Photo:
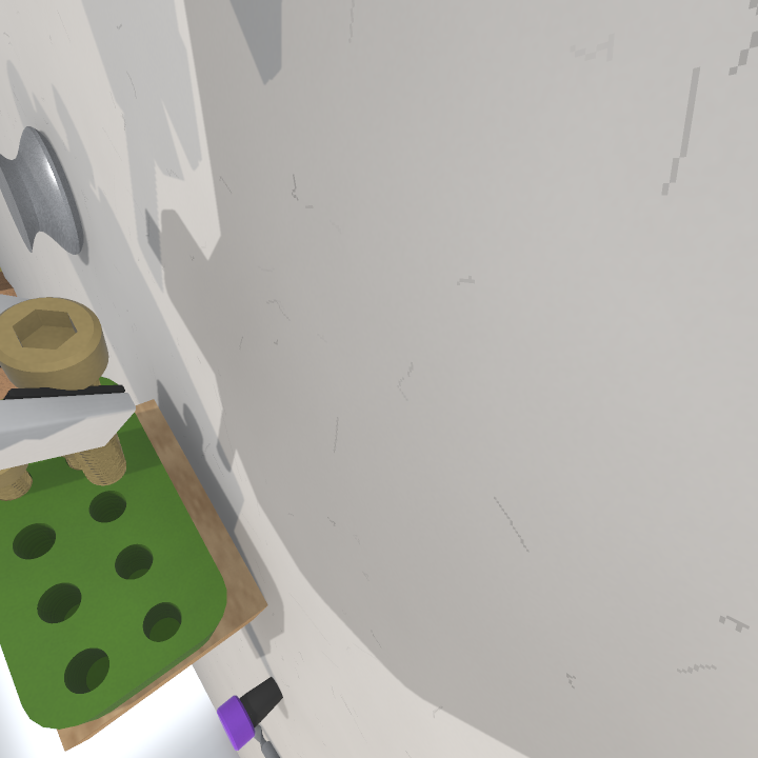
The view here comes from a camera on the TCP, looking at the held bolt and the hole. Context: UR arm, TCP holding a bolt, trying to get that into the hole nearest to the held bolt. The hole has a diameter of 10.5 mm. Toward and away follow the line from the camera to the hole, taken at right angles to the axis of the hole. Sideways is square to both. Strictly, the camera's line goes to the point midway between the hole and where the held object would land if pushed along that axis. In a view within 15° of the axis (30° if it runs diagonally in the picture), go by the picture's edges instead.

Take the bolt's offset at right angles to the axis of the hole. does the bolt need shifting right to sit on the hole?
no
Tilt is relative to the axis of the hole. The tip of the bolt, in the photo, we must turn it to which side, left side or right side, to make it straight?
left
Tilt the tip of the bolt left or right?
Left
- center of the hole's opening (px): x=108, y=506
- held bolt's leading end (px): x=106, y=468
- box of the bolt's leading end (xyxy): [85, 452, 126, 485]
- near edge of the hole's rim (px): x=113, y=520
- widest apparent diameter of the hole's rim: 39 px
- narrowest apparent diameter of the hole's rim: 30 px
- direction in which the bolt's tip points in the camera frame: [-0.31, 0.53, 0.79]
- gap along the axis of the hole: 31 mm
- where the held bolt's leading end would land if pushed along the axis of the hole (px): x=118, y=506
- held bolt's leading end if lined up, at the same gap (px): x=93, y=468
